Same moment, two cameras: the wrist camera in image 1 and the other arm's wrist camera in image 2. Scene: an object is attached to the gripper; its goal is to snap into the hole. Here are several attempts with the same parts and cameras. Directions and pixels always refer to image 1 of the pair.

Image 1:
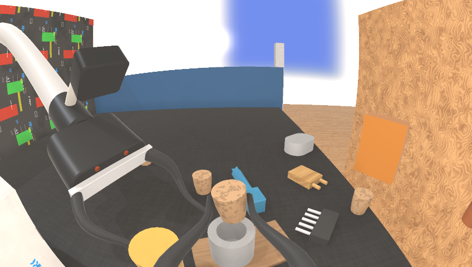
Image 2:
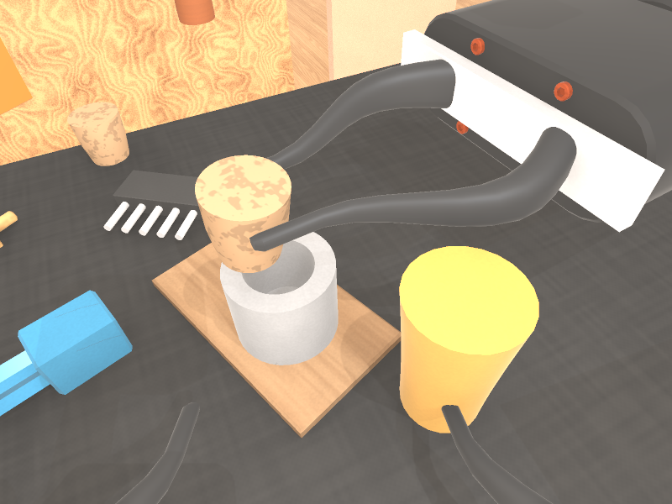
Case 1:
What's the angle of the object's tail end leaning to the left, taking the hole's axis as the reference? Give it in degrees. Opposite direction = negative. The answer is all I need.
7

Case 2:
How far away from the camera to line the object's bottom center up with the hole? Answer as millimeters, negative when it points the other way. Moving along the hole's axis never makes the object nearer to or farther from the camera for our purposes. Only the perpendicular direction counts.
-6.6

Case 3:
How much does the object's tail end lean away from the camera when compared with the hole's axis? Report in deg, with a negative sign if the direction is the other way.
-3

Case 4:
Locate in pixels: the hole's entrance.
(231, 230)

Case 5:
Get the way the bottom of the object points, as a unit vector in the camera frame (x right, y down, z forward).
[0.13, 0.92, 0.38]

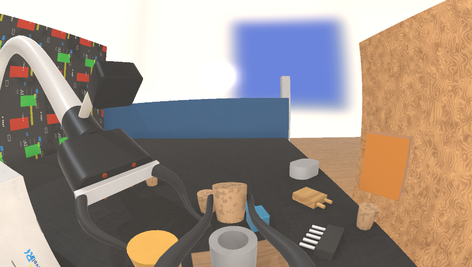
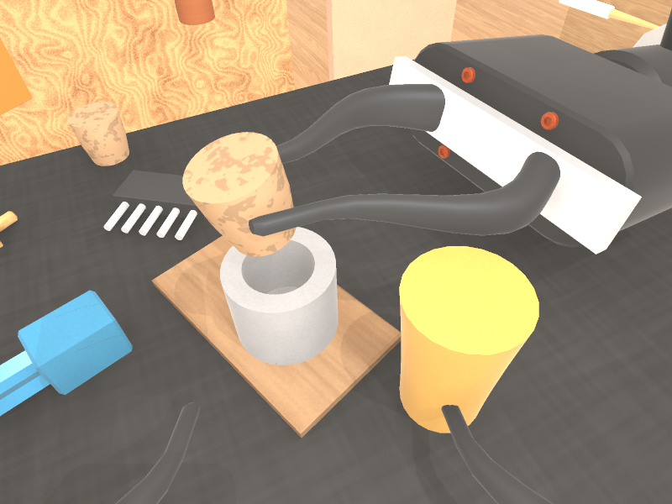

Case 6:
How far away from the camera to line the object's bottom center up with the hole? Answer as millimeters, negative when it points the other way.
-2.5

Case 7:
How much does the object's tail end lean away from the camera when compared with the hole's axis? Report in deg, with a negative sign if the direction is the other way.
13

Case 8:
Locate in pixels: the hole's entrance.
(233, 239)

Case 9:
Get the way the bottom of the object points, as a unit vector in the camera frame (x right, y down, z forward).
[0.02, 1.00, -0.07]
